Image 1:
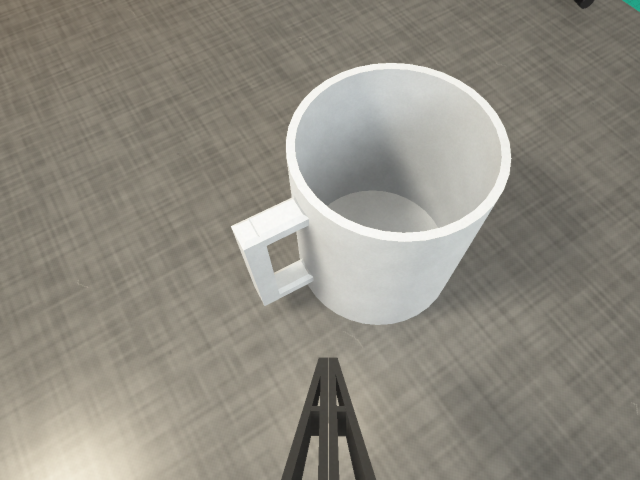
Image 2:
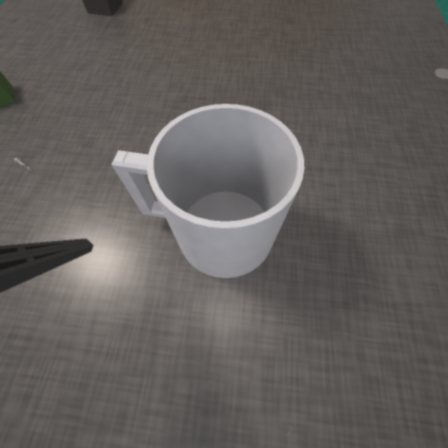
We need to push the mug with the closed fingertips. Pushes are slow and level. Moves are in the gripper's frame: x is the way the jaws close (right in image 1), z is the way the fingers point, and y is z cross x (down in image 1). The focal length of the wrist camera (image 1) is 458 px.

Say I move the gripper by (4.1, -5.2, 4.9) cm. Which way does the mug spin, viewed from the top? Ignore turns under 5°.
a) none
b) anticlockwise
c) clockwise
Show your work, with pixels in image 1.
The push goes from (328, 363) to (426, 187).
In image 1, it goes mostly up.
The center of mass is at (371, 220). Projected to the push's height, it's at (380, 171).
The push's line passes right of the center of mass.
Pushing up, right of the center of mass, turns it counterclockwise.
Answer: b
